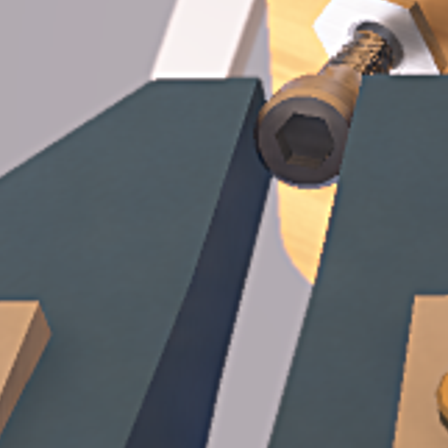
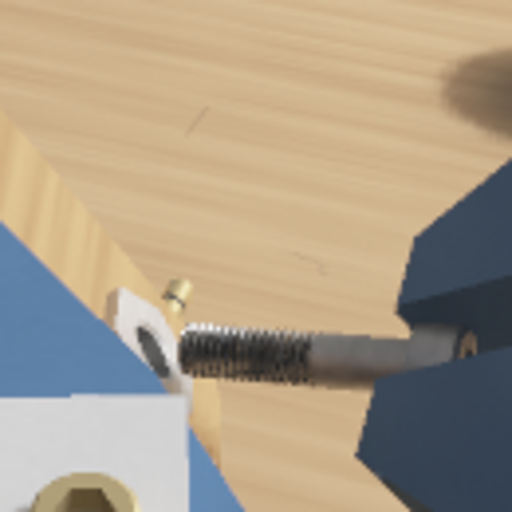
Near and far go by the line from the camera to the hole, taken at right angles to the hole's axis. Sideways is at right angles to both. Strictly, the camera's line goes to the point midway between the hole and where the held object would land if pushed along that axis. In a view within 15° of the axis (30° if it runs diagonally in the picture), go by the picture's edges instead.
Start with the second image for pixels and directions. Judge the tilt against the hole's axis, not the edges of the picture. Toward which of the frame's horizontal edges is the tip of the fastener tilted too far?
Toward the top edge

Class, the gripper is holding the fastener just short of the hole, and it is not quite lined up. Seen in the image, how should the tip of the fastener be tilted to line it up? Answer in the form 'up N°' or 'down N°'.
down 31°

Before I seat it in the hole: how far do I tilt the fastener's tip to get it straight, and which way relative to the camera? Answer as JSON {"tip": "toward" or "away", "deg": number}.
{"tip": "toward", "deg": 6}

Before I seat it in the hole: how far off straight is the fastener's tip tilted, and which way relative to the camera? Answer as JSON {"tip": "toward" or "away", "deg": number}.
{"tip": "away", "deg": 6}

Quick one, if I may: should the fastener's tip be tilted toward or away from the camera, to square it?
Toward

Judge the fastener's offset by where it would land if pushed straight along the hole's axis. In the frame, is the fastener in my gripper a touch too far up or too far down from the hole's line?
down

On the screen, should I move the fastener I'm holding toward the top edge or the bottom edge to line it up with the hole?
top
